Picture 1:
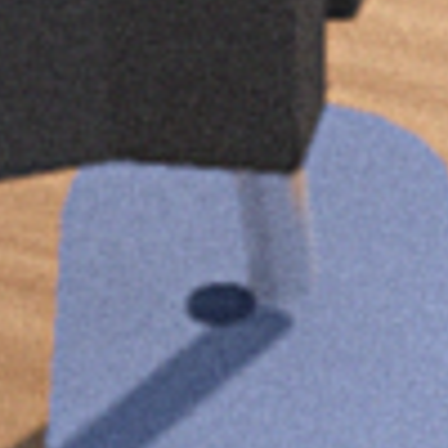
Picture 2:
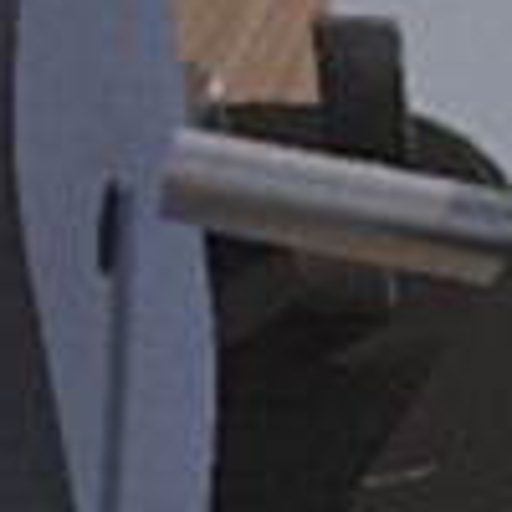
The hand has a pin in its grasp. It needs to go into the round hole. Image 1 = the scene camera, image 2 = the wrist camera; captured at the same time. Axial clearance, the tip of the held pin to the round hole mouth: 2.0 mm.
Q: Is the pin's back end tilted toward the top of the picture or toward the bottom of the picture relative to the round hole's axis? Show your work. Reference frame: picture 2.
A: Leading end at [170, 173]
10 mm back along its center line: [378, 215]
If it were straight, that would be at [381, 185]
The difference has a component of 29.6 px toward the bottom of the picture
At about 21.53 px/mm, that's 29.6 / 21.53 = 1.4 mm
Its back end leans asin(1.4 / 10) = 8° that way, so its leading end points toward the top of the picture
So: Down
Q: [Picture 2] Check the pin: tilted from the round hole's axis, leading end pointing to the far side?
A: No
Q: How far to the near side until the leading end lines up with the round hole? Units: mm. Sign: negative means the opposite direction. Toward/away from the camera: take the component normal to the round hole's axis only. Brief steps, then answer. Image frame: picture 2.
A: Picture 2: leading end at [170, 173], round hole at [109, 230]
Picture 1: leading end at [282, 277], round hole at [220, 303]
Let g be the gap along the axis, d the offset away from picture 2's camera, and s the offset downward in picture 2
s ≈ -2.8 mm
In picture 2 it looks 2.6 mm out along the axis: 0.98 g + 0.22 d = 2.6
In picture 1 it looks 4.0 mm across the axis (right is positive): 0.65 d - 0.76 s = 4.0
Solving: g = 2.0 mm, d = 2.9 mm
So: 2.9
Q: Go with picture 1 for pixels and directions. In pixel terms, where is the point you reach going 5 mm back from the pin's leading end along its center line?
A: [275, 222]
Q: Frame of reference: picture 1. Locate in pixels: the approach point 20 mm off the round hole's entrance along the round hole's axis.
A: [200, 38]
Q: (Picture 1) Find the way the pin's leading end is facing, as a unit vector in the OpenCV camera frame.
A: [0.03, 0.68, 0.73]
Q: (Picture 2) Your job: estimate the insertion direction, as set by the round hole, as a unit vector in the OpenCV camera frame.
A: [-1.00, -0.05, 0.07]
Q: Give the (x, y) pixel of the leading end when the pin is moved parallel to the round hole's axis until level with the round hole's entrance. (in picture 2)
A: [127, 171]
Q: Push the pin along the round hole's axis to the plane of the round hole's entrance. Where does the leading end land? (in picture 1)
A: [284, 303]
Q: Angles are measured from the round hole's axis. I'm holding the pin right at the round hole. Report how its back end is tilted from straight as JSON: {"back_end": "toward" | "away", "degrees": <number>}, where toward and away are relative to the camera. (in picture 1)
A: {"back_end": "toward", "degrees": 9}
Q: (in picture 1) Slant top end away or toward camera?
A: away
